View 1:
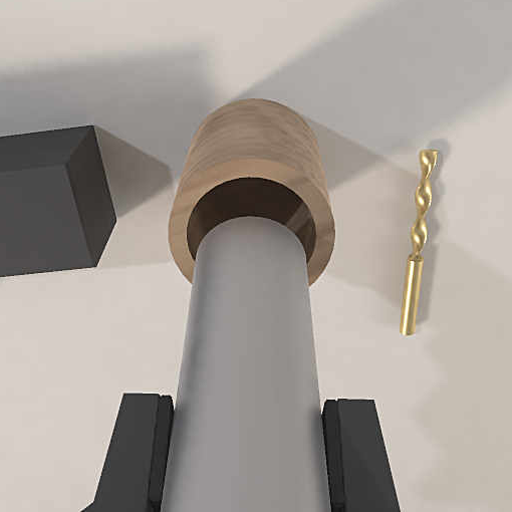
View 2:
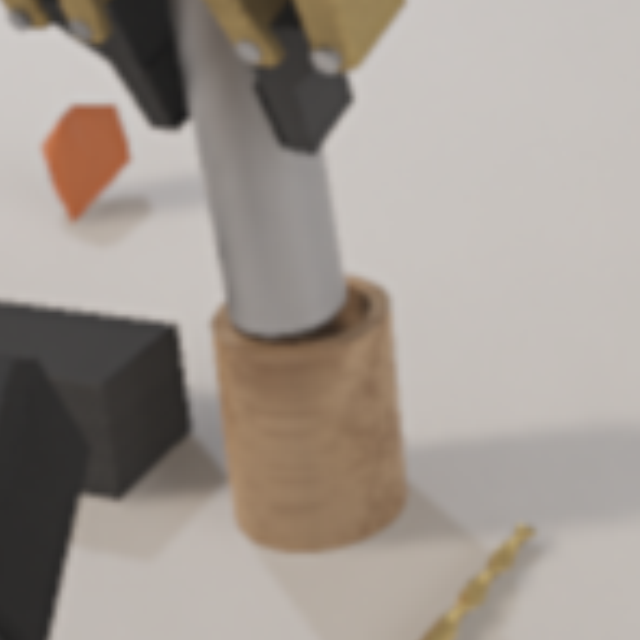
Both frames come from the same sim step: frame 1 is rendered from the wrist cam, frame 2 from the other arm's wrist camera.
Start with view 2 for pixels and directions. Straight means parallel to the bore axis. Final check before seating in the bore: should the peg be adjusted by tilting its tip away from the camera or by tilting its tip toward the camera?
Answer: It should be adjusted by tilting its tip 4.6° toward the camera.

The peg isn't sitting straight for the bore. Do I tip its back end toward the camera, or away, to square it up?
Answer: Away

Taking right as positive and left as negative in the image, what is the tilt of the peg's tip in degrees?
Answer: 3.1°

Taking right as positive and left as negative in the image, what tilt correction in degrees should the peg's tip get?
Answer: -3.1°

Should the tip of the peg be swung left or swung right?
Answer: It should be swung left.

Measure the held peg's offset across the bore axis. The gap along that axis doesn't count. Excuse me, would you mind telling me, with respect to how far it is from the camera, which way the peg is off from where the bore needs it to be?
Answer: Too near the camera

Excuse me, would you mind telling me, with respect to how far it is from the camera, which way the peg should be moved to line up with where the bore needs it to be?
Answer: Farther from the camera

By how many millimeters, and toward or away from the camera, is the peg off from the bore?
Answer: 3.0 mm toward the camera.

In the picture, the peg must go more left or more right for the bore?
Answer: More right

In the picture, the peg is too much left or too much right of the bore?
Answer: Too much left

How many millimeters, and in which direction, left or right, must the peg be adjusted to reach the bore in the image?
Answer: 2.3 mm, right
